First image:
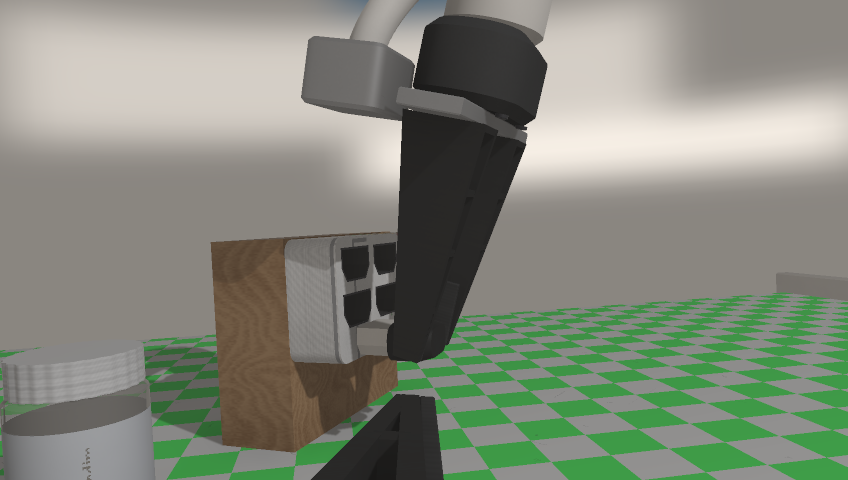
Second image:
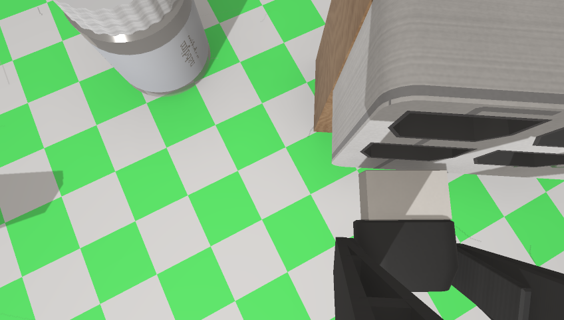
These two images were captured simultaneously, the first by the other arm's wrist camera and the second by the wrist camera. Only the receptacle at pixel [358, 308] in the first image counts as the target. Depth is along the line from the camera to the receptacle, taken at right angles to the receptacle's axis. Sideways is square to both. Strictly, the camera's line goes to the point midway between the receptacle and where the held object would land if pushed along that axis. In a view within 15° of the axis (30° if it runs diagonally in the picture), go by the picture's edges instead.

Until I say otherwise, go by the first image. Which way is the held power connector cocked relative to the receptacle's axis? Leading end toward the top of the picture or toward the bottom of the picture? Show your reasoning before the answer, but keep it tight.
Leading end at (367, 336)
30 mm back along its center line: (432, 339)
If it were straight, that would be at (430, 338)
The difference has a component of 2.0 px toward the bottom of the picture
At about 2.37 px/mm, that's 2.0 / 2.37 = 0.8 mm
Its rear end leans asin(0.8 / 30) = 2° that way, so its leading end points toward the top of the picture
Final answer: up

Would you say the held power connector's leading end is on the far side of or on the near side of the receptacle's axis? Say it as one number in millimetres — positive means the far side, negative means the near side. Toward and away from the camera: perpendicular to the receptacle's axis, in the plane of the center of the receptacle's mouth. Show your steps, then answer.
The first image: leading end at (367, 336), receptacle at (358, 308)
The second image: leading end at (397, 172), receptacle at (410, 153)
Let g be the gap along the axis, d the offset away from the first image's camera, and s the offset downward in the first image
s ≈ 12.5 mm
In the first image it looks 4.2 mm out along the axis: 0.89 g + 0.46 d - 0.01 s = 4.2
In the second image it looks -3.9 mm across the axis (right is positive): 0.82 d - 0.57 s = -3.9
Solving: g = 2.8 mm, d = 3.9 mm
Final answer: 3.9

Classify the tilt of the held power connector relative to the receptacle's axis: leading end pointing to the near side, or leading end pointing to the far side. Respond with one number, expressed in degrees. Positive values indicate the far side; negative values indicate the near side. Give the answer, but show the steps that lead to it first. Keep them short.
Leading end at (367, 336)
30 mm back along its center line: (432, 339)
If it were straight, that would be at (430, 338)
The difference has a component of 1.7 px to the far side
At about 0.83 px/mm, that's 1.7 / 0.83 = 2.0 mm
Its rear end leans asin(2.0 / 30) = 4° that way, so its leading end points to the near side
Final answer: -4

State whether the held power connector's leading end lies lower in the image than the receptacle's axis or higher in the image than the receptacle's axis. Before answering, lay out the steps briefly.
Leading end at (367, 336), receptacle at (358, 308)
Gap along the axis ≈ 2.8 mm
Pushed straight in, it lands at (361, 336)
Its miss has a component of 28.5 px toward the bottom of the picture
Scale that way ≈ 2.28 px/mm
Offset = 28.5 / 2.28 = 12.5 mm
Final answer: lower

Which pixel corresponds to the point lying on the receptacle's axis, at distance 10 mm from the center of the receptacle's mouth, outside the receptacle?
(378, 308)

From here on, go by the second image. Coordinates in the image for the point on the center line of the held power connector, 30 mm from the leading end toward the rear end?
(405, 275)

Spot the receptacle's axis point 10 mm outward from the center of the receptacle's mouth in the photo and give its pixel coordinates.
(412, 190)

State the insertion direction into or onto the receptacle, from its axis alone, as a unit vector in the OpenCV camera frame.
[0.05, -0.97, 0.22]

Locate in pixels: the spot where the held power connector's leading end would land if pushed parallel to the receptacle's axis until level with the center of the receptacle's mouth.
(397, 163)
